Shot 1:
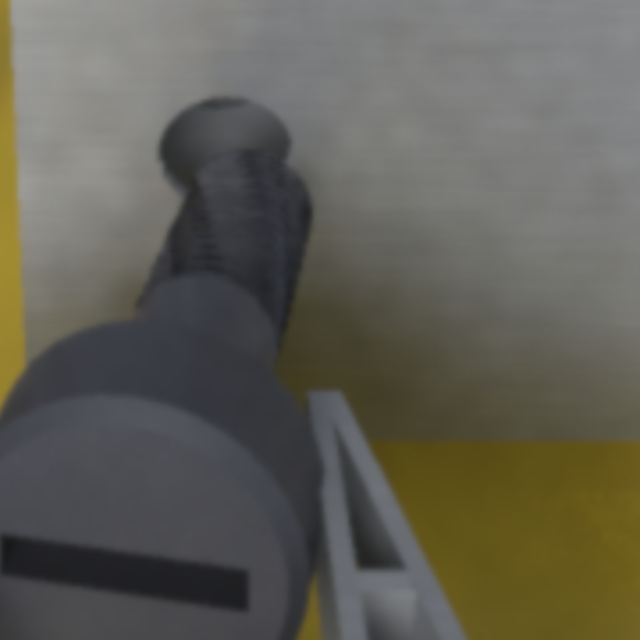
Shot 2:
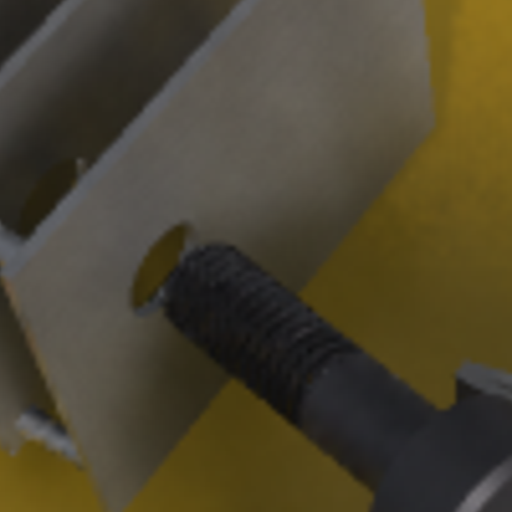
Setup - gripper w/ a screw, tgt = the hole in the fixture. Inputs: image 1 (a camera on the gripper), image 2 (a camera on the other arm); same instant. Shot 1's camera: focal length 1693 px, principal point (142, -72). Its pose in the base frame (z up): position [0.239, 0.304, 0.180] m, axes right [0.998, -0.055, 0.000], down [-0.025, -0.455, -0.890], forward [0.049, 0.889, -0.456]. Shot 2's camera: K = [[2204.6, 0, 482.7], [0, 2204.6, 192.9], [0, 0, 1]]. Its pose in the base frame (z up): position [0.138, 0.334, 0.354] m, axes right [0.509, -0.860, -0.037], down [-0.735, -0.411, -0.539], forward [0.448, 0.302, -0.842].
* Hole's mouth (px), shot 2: (164, 269)
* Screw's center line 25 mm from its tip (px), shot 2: (299, 364)
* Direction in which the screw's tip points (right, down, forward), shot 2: [-0.68, -0.47, 0.57]
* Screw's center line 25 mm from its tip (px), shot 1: (217, 301)
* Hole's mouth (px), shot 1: (225, 153)
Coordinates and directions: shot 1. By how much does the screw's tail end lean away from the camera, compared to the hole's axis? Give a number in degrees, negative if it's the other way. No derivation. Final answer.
-13
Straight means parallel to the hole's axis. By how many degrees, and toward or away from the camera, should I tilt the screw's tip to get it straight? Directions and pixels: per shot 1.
13 degrees, toward the camera.
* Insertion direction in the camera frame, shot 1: [0.00, -0.46, 0.89]
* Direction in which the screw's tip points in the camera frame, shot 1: [0.20, -0.26, 0.95]
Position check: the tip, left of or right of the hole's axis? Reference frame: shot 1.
Right
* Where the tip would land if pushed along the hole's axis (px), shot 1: (248, 187)
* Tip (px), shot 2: (200, 283)
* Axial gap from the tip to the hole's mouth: 3.9 mm
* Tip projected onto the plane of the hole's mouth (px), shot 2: (181, 272)
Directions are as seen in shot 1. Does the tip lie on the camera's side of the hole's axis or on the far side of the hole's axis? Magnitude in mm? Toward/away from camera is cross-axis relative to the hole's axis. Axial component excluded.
5.4 mm to the far side
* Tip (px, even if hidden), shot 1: (250, 206)
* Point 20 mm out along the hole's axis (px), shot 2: (266, 330)
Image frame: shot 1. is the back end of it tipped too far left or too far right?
left
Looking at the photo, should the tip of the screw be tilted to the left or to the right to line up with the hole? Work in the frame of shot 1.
To the left.
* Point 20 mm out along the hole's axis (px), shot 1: (233, 255)
